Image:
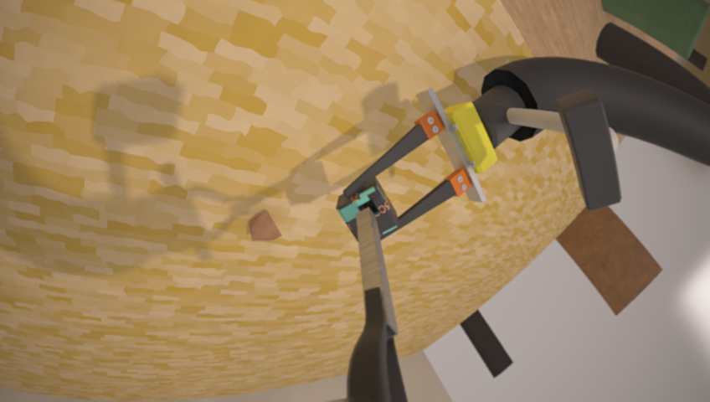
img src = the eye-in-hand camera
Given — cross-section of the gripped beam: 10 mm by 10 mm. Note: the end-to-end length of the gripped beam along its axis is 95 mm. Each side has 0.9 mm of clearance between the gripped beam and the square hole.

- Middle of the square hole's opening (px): [368, 209]
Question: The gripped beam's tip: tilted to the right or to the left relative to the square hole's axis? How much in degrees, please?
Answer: 3 deg left
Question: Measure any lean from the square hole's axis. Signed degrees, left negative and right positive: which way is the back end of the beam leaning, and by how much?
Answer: +3°
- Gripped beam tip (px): [366, 216]
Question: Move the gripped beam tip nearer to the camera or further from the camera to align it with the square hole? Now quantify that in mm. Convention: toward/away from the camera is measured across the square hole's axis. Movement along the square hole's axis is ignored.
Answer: 0.3 mm further
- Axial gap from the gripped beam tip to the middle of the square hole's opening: 12.1 mm
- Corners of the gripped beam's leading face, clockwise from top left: [355, 214], [368, 206], [376, 218], [363, 225]
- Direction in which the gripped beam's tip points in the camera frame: [-0.04, -0.45, 0.89]
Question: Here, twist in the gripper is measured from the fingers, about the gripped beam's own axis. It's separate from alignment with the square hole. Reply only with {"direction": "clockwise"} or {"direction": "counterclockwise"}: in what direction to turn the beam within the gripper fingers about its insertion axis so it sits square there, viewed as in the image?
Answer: {"direction": "clockwise"}
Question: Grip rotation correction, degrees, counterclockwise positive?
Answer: -14°
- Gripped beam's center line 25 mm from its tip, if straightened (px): [366, 232]
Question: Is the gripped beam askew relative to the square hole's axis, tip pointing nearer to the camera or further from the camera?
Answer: Nearer
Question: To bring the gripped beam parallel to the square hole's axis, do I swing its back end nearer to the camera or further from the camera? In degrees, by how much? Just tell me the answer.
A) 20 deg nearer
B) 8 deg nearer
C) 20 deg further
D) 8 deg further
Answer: B
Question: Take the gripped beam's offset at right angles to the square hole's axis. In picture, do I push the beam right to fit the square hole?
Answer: Yes
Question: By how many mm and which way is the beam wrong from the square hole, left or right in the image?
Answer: 1.7 mm left
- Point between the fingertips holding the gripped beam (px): [378, 304]
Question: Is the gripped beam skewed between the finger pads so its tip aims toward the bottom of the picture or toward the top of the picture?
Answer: Up
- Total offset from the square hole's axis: 1.7 mm
